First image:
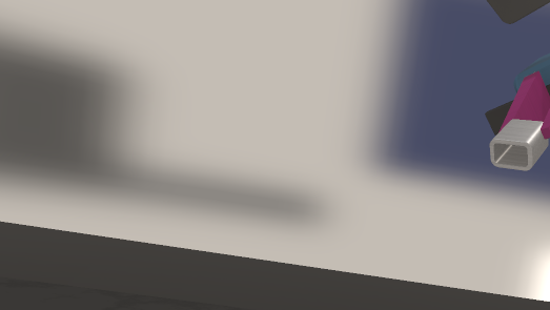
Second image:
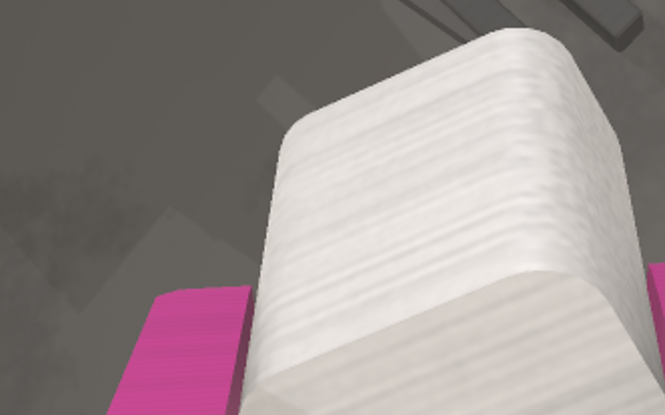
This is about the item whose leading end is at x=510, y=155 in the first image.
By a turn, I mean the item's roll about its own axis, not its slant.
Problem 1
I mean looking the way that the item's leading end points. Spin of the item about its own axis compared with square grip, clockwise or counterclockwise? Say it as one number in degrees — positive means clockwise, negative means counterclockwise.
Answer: -25
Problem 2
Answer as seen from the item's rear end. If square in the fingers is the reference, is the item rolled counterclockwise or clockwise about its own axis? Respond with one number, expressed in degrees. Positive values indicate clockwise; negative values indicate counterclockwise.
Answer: -25
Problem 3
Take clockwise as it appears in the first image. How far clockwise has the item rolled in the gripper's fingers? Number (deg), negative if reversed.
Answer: 25
